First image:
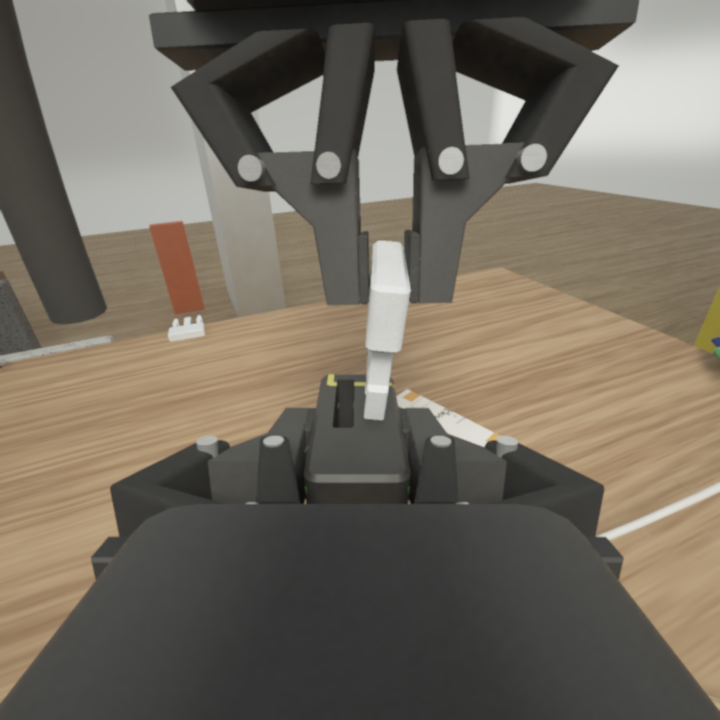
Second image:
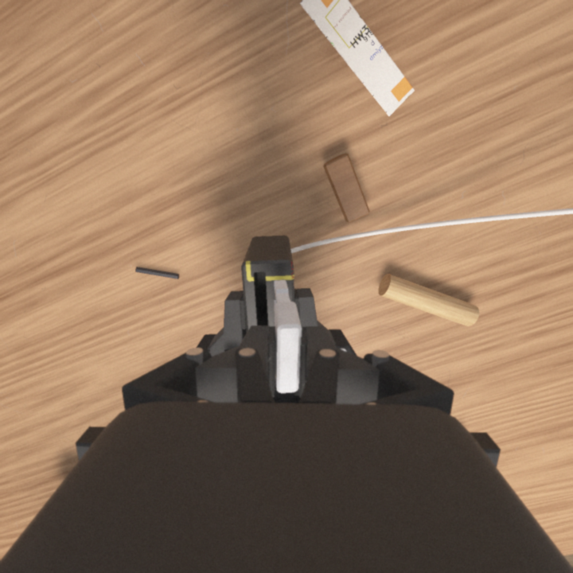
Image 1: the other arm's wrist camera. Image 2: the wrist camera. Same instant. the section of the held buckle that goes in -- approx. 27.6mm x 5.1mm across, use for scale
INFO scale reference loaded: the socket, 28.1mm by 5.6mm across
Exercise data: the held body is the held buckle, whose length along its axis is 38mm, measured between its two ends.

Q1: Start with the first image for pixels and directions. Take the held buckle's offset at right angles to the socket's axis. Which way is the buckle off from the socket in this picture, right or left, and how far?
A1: Right, 9 mm
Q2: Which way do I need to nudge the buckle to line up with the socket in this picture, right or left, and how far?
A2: Left, 9 mm
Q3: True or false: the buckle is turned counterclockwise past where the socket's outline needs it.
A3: False
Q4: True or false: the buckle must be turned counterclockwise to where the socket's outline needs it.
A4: True
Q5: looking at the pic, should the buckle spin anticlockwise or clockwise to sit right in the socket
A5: anticlockwise
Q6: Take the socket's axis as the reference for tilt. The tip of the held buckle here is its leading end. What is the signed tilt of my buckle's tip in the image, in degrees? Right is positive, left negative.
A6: -4°
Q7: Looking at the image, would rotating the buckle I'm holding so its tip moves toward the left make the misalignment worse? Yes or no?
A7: Yes
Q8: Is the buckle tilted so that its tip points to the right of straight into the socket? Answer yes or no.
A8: no
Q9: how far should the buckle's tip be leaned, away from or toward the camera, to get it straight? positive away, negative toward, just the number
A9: -10°
